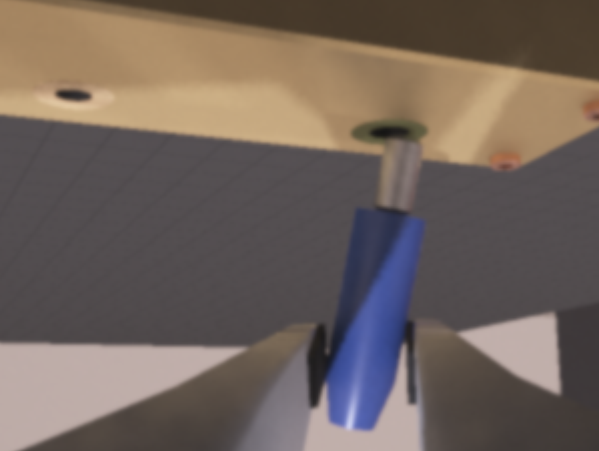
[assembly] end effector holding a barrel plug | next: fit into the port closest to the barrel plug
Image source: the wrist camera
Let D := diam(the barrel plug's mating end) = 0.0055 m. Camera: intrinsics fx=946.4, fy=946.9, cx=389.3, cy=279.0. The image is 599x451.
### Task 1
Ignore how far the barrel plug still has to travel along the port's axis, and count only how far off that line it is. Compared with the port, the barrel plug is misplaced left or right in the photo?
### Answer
Right
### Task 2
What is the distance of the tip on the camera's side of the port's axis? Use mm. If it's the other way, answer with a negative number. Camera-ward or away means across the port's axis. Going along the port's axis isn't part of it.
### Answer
-0.3
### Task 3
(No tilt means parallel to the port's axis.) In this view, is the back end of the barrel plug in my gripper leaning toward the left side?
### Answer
Yes
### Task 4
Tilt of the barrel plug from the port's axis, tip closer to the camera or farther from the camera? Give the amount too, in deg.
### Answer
Closer, 11.1°
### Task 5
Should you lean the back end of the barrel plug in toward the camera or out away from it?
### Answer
toward
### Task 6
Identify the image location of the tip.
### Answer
(405, 137)
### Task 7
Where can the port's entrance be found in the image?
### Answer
(389, 132)
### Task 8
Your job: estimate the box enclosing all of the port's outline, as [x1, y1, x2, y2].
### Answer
[368, 125, 409, 138]
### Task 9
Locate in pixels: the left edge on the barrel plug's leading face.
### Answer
(392, 134)
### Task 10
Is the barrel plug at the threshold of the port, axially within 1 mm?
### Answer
Yes
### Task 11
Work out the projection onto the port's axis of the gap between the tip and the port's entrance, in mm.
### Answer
0.7 mm
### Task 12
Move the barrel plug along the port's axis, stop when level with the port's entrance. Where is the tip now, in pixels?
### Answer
(405, 132)
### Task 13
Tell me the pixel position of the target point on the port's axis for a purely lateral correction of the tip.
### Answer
(389, 137)
